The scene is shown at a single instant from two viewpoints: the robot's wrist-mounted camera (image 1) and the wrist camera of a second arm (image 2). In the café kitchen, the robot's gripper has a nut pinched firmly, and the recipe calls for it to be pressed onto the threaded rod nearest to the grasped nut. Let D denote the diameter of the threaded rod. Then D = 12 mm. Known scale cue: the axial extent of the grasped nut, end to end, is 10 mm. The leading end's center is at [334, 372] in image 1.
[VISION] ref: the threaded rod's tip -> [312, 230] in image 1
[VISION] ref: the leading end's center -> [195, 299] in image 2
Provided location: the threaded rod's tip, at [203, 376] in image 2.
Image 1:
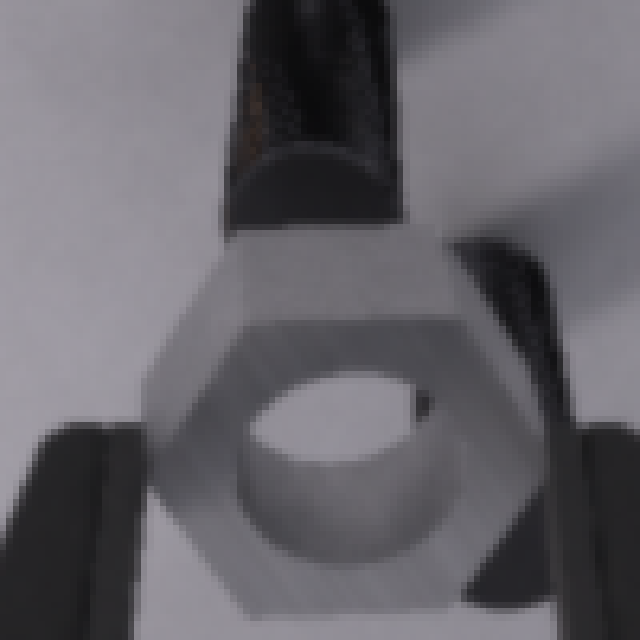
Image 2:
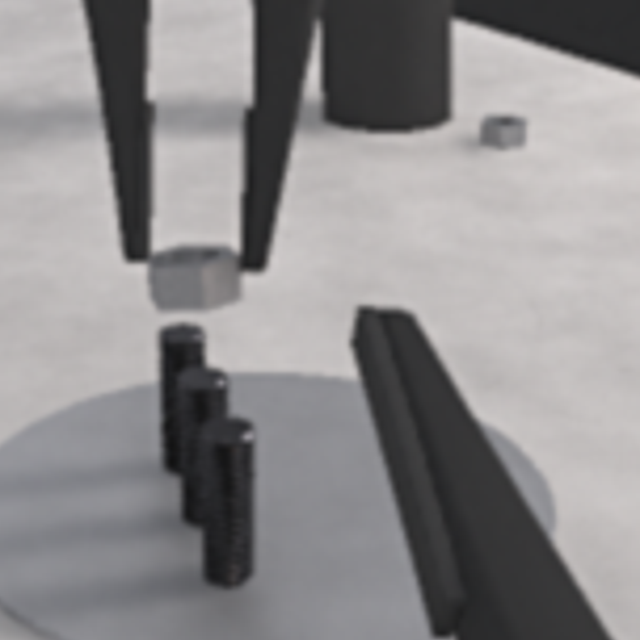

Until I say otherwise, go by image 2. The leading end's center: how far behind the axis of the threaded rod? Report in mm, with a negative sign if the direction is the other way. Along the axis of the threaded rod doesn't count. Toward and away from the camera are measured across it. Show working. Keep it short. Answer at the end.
Image 2: leading end at [195, 299], threaded rod at [203, 376]
Image 1: leading end at [334, 372], threaded rod at [312, 230]
Let g be the gap along the axis, d the offset away from image 2's camera, and s the offset to the right in image 2
s ≈ -1.3 mm
In image 2 it looks 17.3 mm out along the axis: 0.91 g + 0.42 d = 17.3
In image 1 it looks 8.0 mm out along the axis: 0.41 g + 0.85 d + 0.32 s = 8.0
Solving: g = 18.6 mm, d = 0.9 mm
Answer: 0.9

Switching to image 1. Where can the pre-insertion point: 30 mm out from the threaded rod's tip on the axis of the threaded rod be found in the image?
[305, 463]

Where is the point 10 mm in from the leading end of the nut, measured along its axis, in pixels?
[350, 470]

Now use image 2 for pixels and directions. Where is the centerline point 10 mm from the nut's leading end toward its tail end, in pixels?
[192, 256]

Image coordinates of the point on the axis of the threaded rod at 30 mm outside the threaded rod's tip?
[200, 253]

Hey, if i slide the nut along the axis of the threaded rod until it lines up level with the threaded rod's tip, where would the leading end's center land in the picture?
[197, 374]

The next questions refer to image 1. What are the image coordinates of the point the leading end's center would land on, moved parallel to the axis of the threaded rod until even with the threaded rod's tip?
[335, 236]

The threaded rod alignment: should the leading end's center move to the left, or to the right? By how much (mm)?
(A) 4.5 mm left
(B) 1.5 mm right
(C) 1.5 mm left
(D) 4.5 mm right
C

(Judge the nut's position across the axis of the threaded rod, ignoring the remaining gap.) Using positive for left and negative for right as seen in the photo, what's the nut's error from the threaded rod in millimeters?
-1.5 mm

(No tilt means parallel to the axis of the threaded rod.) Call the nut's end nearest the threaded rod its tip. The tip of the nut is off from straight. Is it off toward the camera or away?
toward
